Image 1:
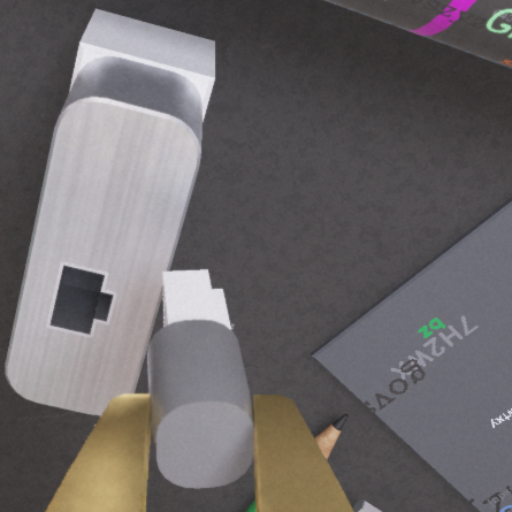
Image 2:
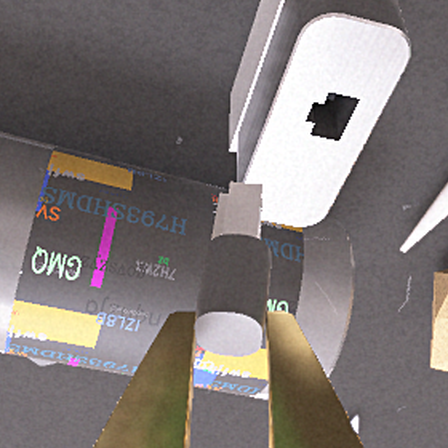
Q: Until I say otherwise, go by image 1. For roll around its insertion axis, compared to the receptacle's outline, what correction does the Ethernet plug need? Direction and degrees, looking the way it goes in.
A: Clockwise 15.1°
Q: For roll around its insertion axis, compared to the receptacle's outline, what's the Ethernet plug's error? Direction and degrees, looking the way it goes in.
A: Counterclockwise 15.1°
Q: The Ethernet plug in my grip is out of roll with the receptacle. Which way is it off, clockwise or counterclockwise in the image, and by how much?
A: Counterclockwise, by 15.1°.
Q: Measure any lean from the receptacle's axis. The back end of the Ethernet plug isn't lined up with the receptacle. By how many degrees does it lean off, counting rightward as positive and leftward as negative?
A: +5.8°
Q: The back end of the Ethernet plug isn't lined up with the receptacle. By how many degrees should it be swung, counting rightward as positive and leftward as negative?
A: -5.8°
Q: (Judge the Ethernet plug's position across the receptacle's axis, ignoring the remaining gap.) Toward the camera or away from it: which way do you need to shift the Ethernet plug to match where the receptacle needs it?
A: Away
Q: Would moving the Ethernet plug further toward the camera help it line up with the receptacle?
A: No
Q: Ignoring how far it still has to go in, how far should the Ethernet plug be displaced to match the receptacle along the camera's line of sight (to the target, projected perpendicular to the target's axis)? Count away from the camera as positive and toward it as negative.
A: +12 mm
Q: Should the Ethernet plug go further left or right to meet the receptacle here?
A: left
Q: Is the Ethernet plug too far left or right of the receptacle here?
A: right
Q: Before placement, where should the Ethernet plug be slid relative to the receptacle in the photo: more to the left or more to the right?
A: It should be slid more to the left.
